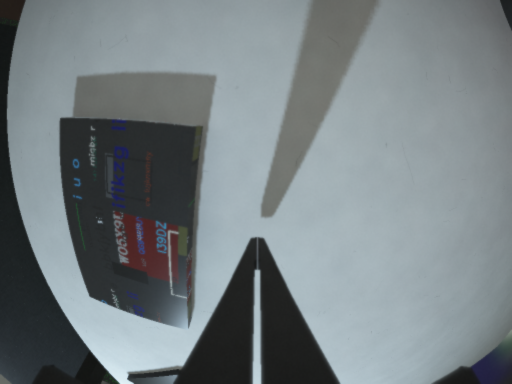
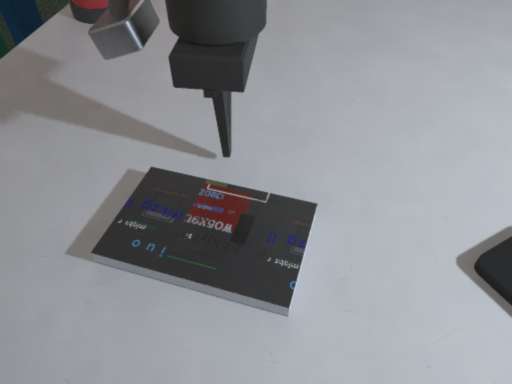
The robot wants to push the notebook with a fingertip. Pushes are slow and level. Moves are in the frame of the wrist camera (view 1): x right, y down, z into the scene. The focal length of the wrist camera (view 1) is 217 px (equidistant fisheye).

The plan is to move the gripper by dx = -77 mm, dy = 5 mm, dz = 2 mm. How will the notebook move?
It slides along with almost no turn.
